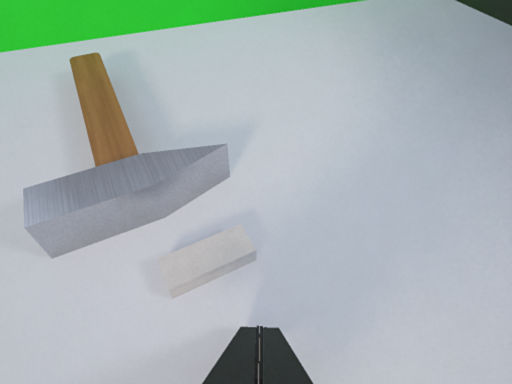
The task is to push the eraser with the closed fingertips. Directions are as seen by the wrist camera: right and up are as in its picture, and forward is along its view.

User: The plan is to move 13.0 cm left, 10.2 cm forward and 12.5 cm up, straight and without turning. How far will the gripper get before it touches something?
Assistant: About 3.6 cm

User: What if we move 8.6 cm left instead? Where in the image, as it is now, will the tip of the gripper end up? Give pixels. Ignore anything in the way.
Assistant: (80, 334)
